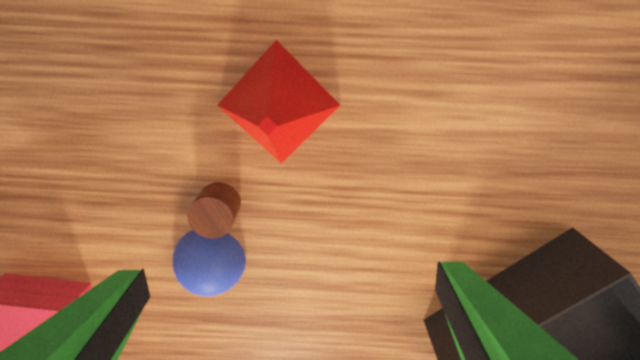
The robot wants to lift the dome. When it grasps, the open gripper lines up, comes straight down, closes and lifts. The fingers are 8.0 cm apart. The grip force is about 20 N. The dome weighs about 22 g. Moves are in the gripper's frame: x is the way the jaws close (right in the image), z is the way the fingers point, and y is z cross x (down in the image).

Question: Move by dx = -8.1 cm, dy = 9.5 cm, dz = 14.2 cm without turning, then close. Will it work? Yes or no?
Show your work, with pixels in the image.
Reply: Open fingertips: (145, 273) and (256, 270)
Their height above the table: 0.6 cm
Way in: clear.
The fingers overlap it by 2.0 cm from their tips.
Width at the pads: 4.9 cm
Once gripped, the pads press on it about 15° from head-on.
Weight: about 22 g
Center of mass: (206, 266), 0.7 cm horizontally from the middle of where it's gripped
The pads can hold that.
Answer: Yes
